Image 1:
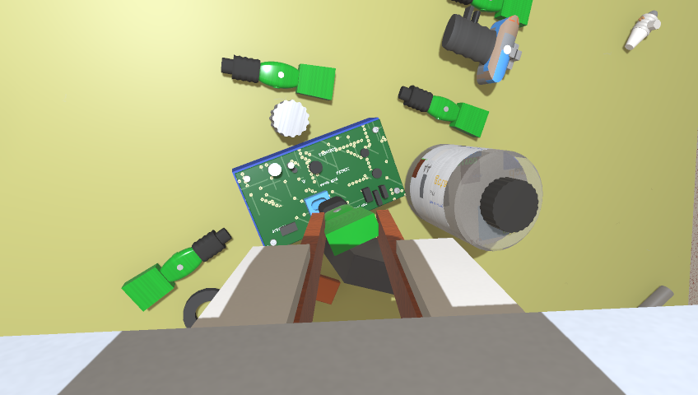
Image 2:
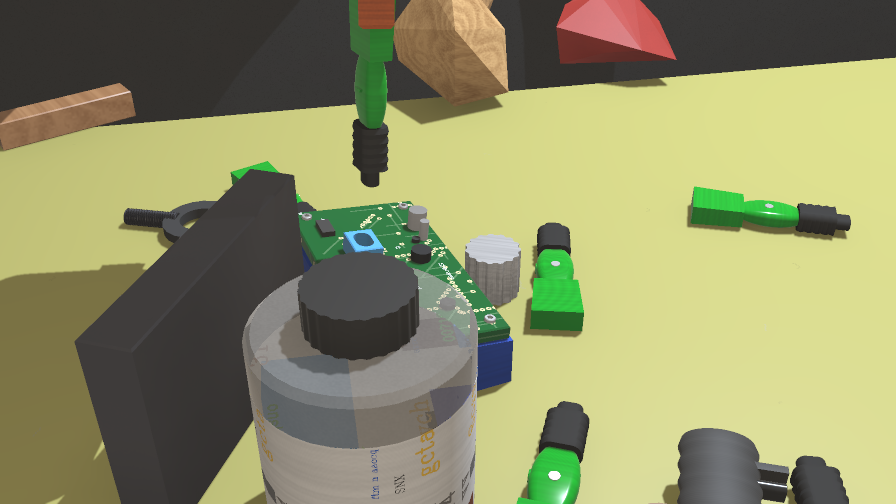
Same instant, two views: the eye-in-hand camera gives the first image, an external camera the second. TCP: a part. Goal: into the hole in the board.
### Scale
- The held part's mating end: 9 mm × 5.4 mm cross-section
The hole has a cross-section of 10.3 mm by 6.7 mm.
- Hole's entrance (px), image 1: x=319, y=203
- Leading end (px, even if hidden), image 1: x=330, y=206
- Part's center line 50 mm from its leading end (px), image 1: x=345, y=224
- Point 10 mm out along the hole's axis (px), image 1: x=322, y=205
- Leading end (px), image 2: x=369, y=182
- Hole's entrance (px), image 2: x=363, y=239
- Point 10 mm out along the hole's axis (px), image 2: x=364, y=216
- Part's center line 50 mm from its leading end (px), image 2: x=371, y=44
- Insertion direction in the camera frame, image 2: [-0.10, 0.86, 0.50]
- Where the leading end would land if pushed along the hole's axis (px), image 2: x=366, y=242
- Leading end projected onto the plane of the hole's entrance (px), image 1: x=322, y=202

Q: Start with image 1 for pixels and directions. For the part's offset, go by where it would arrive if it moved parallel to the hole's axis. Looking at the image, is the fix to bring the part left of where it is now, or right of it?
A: The fix is to bring it left.

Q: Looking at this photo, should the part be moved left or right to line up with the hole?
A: It should be moved left.

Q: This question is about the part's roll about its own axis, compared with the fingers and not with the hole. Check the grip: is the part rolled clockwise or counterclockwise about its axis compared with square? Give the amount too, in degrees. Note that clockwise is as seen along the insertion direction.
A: Counterclockwise, 20°

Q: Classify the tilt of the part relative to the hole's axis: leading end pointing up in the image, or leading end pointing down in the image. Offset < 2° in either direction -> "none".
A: Up

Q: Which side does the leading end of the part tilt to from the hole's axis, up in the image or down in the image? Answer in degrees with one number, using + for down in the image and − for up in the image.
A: -3

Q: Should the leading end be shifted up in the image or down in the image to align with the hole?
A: Down

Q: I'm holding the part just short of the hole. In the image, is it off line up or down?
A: up

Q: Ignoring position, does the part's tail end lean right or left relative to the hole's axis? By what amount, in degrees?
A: Left, 4°

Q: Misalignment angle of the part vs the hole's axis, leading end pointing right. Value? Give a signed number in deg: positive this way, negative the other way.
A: 4

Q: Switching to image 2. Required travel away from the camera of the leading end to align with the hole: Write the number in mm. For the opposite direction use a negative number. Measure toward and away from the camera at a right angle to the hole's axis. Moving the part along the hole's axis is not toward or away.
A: 2

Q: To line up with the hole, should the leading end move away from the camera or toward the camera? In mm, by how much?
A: Away, 2 mm

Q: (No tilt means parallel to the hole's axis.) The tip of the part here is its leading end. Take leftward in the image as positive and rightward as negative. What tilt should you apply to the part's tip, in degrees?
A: 3°

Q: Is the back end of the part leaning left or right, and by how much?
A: Left, 3°
